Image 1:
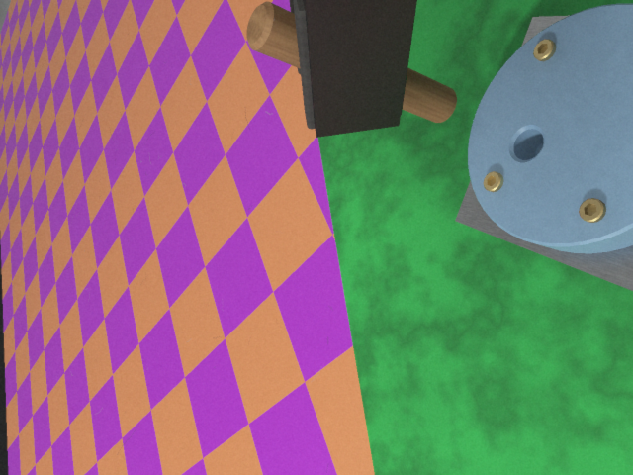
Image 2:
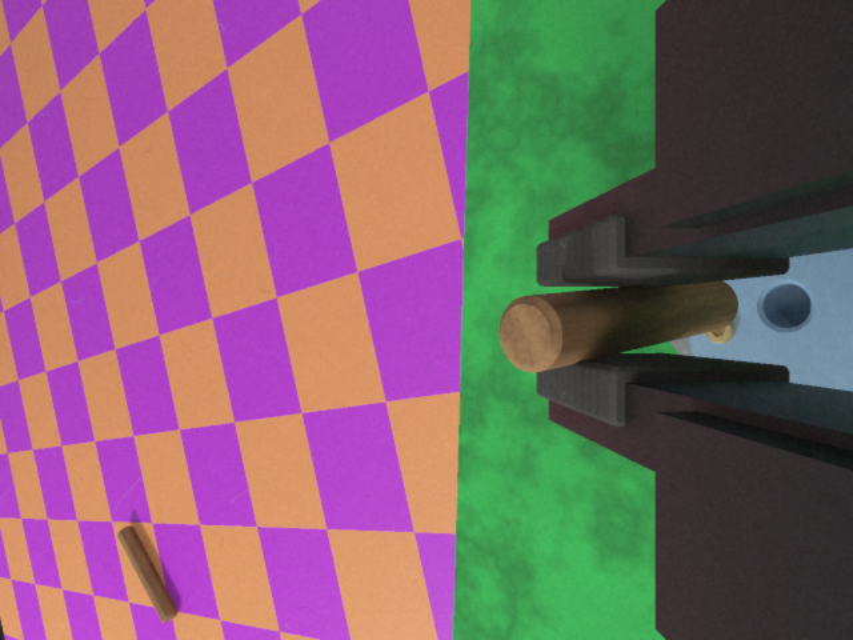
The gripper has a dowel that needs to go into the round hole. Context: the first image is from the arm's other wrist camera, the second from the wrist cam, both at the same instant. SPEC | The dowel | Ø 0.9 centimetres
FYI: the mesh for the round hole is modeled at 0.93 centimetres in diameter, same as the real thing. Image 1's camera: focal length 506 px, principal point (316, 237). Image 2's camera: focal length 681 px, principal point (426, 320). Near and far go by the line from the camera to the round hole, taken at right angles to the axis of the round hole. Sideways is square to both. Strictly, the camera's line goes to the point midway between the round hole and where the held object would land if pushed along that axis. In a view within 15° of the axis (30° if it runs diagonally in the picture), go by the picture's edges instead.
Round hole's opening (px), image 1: (526, 143)
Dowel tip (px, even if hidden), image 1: (444, 106)
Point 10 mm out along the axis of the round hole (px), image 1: (506, 134)
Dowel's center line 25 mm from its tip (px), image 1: (372, 74)
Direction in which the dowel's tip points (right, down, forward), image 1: [0.79, 0.12, 0.60]
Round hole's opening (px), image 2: (785, 305)
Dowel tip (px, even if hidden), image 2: (713, 304)
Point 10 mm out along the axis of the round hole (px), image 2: (768, 307)
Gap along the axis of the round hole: 35 mm
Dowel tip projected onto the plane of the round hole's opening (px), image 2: (779, 301)
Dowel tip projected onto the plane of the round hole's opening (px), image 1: (521, 143)

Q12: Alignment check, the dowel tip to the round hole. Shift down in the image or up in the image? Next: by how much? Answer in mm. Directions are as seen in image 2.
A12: 1 mm down

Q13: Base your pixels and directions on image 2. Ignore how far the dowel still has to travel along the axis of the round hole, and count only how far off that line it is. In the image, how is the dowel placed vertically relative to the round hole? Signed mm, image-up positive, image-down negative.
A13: +1 mm

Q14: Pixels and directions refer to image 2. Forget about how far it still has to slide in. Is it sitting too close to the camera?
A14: No

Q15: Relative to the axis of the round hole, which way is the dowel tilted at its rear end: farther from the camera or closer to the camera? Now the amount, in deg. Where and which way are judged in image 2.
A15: 0.2 deg farther

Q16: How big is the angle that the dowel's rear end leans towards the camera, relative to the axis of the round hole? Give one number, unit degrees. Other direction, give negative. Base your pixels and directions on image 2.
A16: -0.2

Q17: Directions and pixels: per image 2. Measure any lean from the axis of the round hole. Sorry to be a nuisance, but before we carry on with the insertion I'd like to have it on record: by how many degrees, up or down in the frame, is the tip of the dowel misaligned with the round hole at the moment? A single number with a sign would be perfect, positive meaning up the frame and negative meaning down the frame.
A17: +2.6°

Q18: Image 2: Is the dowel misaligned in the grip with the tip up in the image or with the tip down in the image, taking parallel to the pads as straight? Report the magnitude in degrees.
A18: 4.6 deg up

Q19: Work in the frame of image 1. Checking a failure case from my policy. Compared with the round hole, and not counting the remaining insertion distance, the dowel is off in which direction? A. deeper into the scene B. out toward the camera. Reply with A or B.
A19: A

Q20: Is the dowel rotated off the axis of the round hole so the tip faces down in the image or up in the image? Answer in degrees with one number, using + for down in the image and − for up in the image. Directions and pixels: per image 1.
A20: -1.4

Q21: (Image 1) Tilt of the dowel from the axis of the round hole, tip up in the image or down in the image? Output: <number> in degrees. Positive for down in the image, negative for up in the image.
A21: -1.4
